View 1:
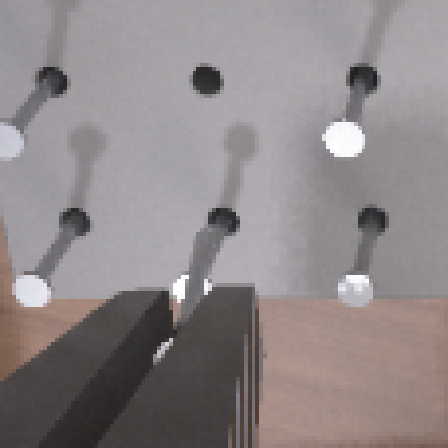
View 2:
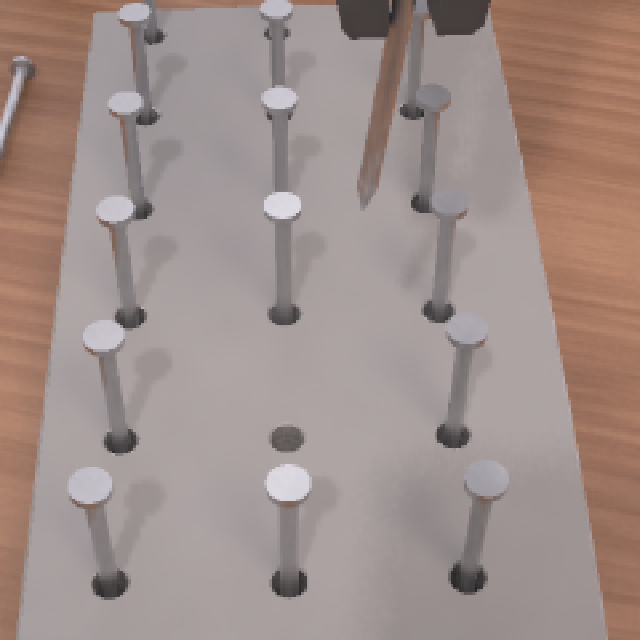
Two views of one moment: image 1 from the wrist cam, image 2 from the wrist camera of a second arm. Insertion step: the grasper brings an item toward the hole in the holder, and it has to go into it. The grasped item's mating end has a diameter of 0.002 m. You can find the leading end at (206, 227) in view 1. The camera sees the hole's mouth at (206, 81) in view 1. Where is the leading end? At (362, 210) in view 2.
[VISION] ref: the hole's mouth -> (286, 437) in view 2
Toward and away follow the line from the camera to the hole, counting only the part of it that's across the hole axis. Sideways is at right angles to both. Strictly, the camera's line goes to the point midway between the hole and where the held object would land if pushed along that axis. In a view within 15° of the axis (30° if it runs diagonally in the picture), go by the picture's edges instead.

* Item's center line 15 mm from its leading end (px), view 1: (194, 293)
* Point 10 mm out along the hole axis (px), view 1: (189, 111)
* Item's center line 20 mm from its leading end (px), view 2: (397, 37)
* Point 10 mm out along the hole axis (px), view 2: (286, 383)
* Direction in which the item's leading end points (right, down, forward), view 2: [-0.06, 0.70, 0.71]
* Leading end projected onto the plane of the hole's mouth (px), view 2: (352, 447)
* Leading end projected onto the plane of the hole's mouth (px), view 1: (268, 92)

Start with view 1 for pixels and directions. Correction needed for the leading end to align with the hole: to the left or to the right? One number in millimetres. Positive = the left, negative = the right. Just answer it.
7

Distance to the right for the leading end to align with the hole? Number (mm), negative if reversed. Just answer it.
-7

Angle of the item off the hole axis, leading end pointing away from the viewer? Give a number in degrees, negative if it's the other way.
5.3

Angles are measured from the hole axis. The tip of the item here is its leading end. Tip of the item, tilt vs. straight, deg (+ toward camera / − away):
-5.3°

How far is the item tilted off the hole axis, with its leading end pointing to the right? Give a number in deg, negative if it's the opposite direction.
-5.4

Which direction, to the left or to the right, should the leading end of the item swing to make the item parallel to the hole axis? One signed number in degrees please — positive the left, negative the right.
-5.4

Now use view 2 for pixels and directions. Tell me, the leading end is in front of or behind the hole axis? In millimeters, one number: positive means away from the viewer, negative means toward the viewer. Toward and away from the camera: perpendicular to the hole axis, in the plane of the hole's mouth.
-1

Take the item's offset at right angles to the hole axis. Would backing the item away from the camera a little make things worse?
No
